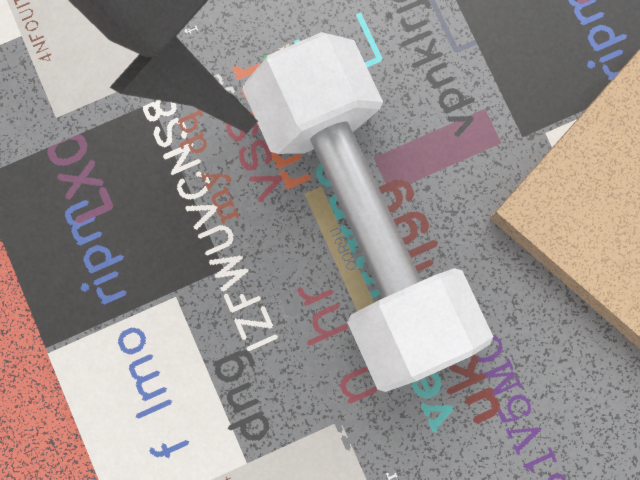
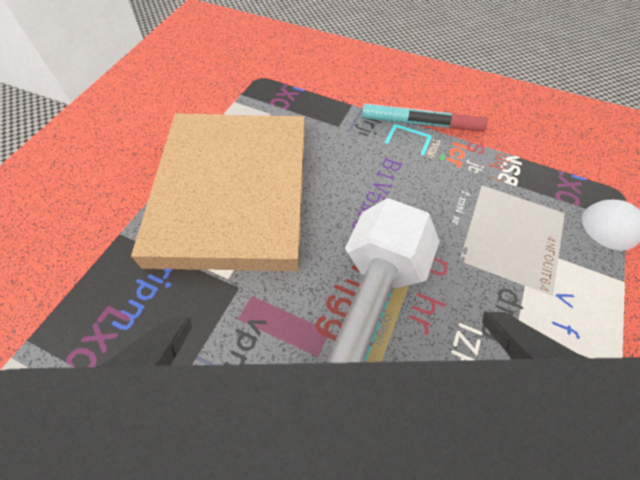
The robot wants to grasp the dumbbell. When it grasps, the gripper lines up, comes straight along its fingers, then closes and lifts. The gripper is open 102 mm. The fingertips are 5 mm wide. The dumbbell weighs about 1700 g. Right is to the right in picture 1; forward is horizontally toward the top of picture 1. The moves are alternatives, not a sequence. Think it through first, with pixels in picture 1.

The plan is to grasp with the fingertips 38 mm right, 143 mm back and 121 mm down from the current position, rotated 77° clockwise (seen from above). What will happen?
Open fingertips: (320, 327) and (494, 417)
Their height above the table: 55 mm
Way in: clear.
The fingers overlap it by 12 mm from their tips.
They meet a corner or a slope.
That's too steep for friction to hold.
Answer: It slips out of the fingers as they lift.

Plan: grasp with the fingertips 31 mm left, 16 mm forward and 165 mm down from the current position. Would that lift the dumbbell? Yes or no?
Open fingertips: (223, 165) and (335, 37)
Their height above the table: 11 mm
Way in: clear.
The fingers overlap it by 24 mm from their tips.
They meet a corner or a slope.
That's too steep for friction to hold.
Answer: No
